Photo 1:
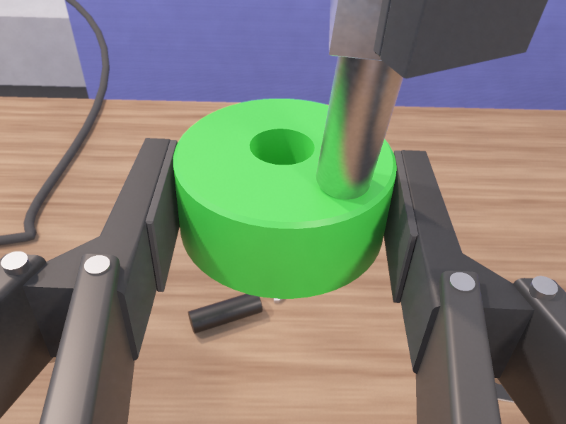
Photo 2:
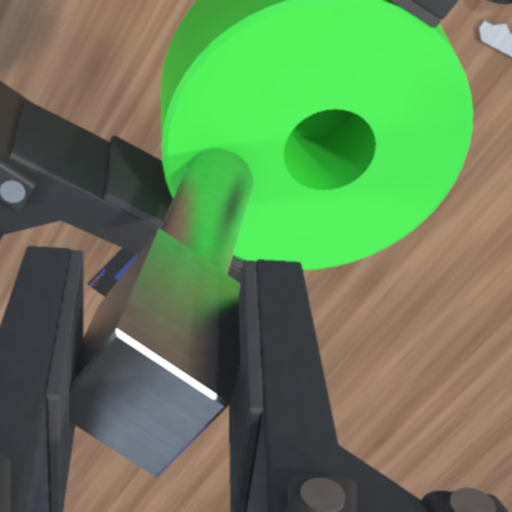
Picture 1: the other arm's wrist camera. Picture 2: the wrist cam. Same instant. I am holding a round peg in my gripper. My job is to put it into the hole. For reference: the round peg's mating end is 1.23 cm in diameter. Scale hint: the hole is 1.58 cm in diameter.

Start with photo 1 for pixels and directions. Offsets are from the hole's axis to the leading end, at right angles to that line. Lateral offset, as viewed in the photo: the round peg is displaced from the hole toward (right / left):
Right
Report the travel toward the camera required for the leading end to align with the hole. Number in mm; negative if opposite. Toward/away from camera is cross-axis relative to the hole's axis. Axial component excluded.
-13.0
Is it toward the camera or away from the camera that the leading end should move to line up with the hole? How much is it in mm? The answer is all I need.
13.0 mm away
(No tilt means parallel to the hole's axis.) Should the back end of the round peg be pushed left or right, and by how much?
Left, 3°
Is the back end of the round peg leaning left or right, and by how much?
Right, 3°
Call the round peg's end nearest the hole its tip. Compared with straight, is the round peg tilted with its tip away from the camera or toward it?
It's tilted with its tip away from the camera.
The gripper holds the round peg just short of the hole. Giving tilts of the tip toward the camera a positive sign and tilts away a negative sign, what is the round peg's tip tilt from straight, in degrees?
-13°
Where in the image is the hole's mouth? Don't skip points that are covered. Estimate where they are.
[282, 146]
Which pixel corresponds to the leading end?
[343, 177]
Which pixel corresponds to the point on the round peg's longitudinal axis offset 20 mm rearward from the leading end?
[359, 111]
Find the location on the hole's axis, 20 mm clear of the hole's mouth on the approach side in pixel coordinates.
[285, 70]
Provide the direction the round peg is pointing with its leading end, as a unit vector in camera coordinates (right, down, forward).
[-0.08, 0.60, 0.80]
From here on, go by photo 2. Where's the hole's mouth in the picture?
[329, 150]
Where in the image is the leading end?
[218, 181]
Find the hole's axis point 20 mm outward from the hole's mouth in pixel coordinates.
[346, 214]
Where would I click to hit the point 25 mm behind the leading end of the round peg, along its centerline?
[192, 252]
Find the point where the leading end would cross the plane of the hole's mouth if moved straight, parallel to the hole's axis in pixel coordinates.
[217, 176]
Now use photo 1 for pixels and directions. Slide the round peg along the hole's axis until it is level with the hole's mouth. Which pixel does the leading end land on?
[342, 183]
